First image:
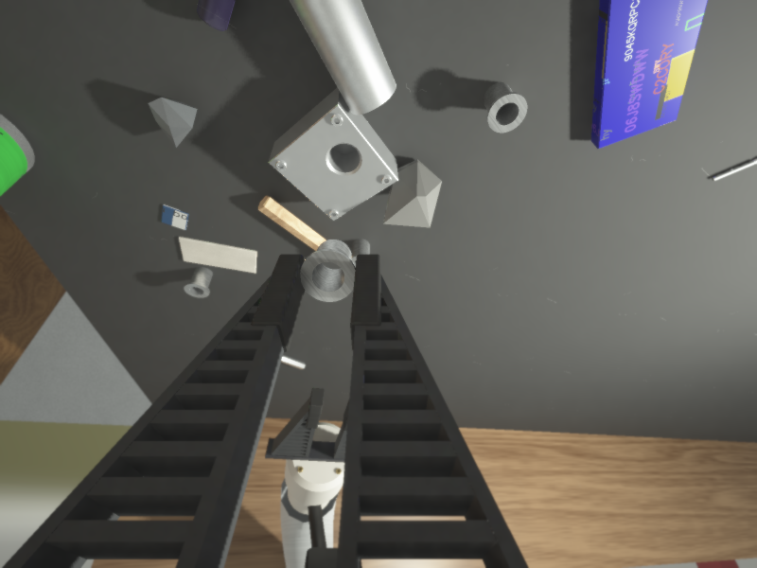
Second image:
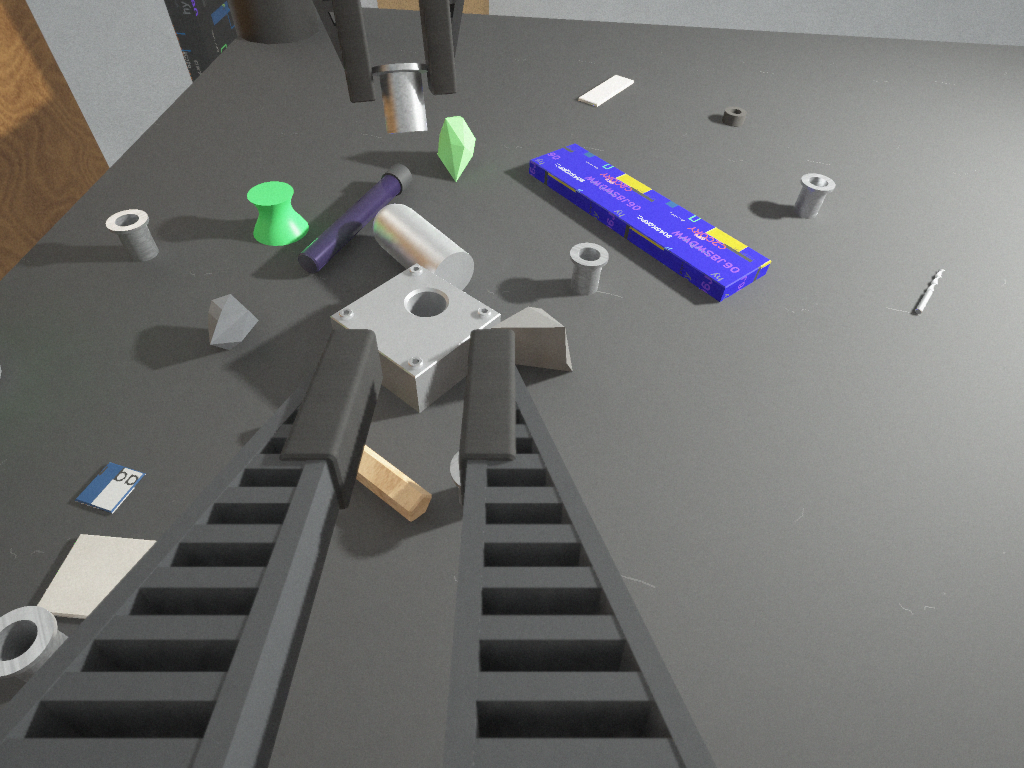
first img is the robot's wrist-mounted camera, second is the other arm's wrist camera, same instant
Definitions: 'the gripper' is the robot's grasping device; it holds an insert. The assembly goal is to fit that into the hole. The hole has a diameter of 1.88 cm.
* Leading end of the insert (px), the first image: (333, 256)
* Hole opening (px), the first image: (344, 159)
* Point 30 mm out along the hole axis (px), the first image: (342, 190)
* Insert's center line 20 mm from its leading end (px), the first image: (328, 275)
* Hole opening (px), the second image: (426, 302)
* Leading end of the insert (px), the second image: (407, 132)
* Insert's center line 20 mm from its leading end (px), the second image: (400, 73)
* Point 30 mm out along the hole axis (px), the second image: (421, 250)
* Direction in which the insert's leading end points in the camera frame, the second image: [0.07, 0.92, 0.38]
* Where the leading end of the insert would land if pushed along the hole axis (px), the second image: (423, 297)
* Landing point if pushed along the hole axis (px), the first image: (341, 153)
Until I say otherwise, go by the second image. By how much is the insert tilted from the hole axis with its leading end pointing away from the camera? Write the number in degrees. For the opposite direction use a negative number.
-27
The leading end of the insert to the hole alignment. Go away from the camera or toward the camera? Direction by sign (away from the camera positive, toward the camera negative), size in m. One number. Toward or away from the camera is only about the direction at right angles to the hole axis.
-0.0038
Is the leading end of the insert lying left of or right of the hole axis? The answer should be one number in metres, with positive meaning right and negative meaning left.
-0.0014
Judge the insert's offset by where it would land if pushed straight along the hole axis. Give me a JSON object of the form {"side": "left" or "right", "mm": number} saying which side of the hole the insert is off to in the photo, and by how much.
{"side": "left", "mm": 1.4}
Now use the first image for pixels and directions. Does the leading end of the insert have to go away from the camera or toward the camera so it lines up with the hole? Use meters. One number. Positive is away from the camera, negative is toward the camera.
0.0037
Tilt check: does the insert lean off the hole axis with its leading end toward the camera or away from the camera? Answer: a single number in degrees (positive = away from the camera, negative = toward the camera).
27
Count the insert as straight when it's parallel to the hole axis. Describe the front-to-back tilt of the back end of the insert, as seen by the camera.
Leaning toward the camera
